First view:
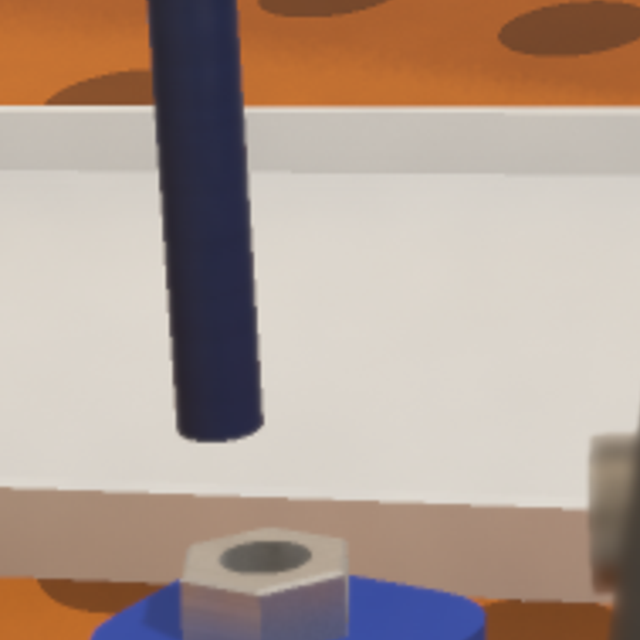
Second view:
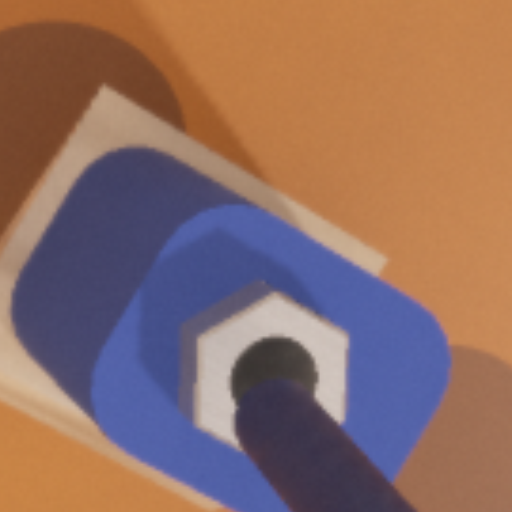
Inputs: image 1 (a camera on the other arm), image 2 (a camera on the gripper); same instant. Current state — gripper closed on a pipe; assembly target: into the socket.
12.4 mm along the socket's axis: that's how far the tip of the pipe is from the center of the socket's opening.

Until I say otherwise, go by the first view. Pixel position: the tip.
[220, 425]
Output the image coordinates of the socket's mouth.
[265, 557]
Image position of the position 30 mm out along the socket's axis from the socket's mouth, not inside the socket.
[254, 227]
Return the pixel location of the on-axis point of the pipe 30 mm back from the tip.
[198, 97]
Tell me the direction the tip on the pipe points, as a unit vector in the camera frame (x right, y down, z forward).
[0.03, 0.97, 0.23]
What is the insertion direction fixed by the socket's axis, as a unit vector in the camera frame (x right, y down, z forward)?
[0.01, 0.99, 0.15]
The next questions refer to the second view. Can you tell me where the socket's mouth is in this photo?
[274, 380]
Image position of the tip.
[275, 419]
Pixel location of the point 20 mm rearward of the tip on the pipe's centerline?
[341, 498]
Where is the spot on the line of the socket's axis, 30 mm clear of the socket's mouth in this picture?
[380, 463]
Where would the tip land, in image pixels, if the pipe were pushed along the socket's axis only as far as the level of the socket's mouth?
[236, 387]
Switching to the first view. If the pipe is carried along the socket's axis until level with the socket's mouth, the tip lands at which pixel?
[224, 560]
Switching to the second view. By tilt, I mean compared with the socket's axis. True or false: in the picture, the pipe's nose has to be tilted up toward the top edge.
False
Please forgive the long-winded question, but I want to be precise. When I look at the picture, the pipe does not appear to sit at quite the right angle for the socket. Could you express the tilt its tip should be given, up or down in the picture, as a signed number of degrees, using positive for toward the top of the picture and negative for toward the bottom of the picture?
-5°
